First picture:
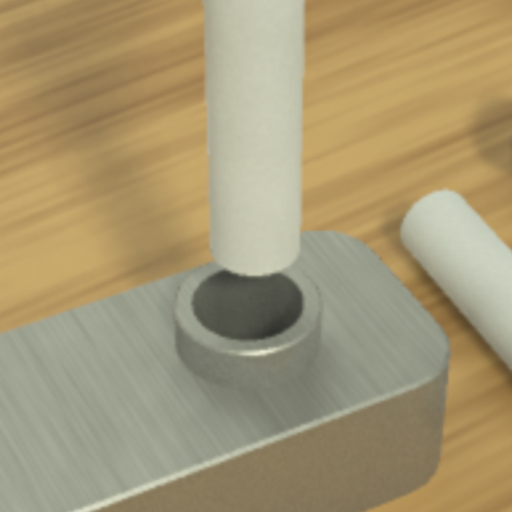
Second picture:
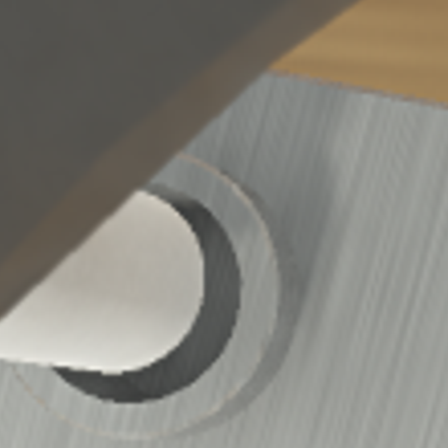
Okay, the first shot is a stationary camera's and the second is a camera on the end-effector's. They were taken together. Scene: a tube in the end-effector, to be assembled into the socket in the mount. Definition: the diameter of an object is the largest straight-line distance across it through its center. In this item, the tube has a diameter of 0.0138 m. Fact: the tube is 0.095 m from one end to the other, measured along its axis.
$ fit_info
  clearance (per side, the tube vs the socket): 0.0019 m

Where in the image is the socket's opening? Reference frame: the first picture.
(247, 302)

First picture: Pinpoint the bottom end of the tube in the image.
(255, 246)

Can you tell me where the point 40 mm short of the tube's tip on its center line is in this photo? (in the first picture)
(253, 23)

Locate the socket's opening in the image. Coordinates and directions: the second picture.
(130, 292)

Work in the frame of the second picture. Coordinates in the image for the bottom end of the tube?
(113, 280)

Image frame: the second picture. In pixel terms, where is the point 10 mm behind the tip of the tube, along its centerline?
(73, 270)

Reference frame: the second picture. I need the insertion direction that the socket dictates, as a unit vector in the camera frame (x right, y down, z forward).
[0.45, 0.01, 0.89]

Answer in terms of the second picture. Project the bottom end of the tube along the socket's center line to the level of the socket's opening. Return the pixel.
(151, 290)

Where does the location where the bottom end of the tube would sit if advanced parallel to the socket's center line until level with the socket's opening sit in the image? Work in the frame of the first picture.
(255, 297)

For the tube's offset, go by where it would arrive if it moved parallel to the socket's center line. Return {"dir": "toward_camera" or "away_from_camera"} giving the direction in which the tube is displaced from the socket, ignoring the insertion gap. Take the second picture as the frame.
{"dir": "toward_camera"}

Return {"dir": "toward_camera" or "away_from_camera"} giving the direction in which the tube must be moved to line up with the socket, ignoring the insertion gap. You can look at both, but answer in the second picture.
{"dir": "away_from_camera"}

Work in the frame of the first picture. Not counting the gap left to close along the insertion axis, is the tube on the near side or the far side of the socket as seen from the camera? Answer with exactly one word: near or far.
far

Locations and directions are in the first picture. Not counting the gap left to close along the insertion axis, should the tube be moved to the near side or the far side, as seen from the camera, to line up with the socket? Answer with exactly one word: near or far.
near
